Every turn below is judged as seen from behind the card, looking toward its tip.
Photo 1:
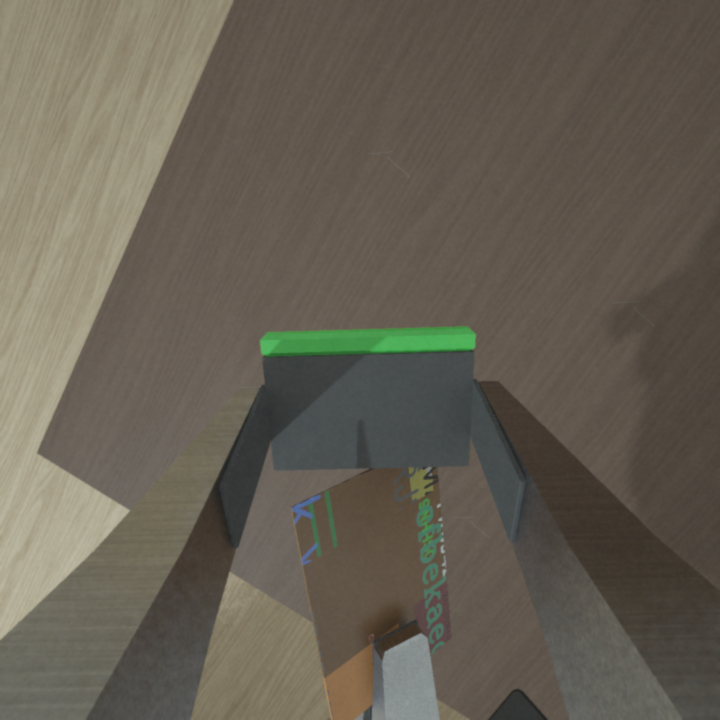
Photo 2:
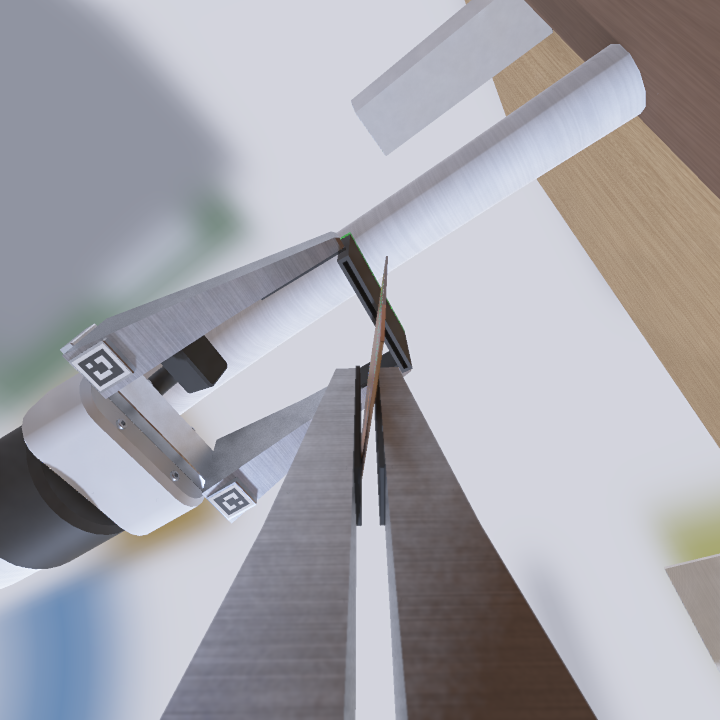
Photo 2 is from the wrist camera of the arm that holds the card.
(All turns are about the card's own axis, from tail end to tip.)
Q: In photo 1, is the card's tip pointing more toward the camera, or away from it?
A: toward
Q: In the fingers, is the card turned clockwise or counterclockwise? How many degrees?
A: clockwise, 9°
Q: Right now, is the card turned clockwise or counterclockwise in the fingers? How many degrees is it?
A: clockwise, 9°
